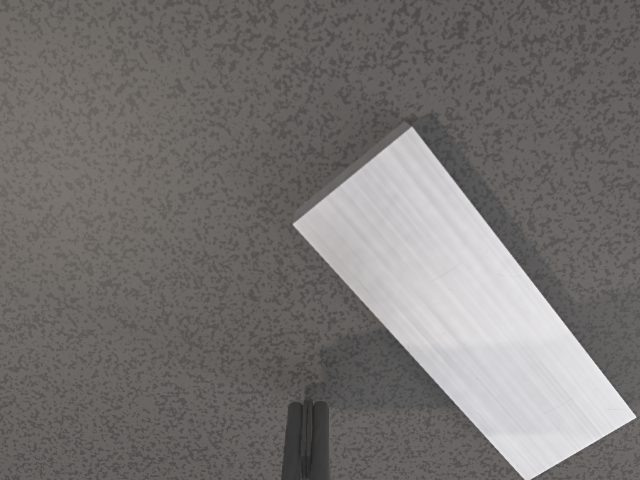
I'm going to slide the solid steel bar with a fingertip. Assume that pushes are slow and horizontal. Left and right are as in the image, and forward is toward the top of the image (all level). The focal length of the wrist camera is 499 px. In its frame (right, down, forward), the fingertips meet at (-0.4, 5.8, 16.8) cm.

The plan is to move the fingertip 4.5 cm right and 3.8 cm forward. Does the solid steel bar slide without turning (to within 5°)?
No
